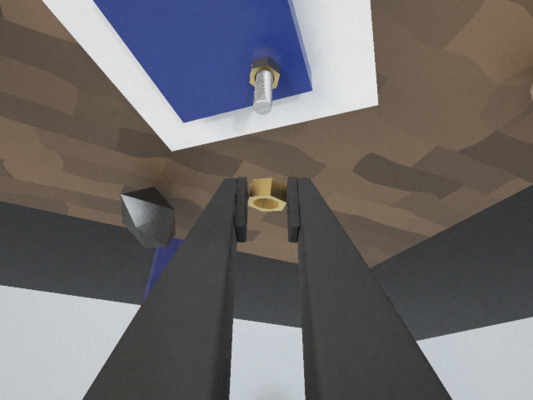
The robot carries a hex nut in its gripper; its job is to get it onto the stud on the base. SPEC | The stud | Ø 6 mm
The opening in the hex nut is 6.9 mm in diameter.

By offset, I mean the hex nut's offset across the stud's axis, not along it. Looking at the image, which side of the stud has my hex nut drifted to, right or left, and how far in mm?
Right, 3 mm
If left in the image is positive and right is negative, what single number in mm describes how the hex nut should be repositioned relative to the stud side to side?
+3 mm
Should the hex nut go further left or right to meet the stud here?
left
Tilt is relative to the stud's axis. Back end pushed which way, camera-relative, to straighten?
Toward the camera.
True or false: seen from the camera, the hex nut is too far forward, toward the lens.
False
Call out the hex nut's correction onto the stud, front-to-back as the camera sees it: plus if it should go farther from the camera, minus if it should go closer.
-1 mm
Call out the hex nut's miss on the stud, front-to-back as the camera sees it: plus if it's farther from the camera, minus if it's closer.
+1 mm
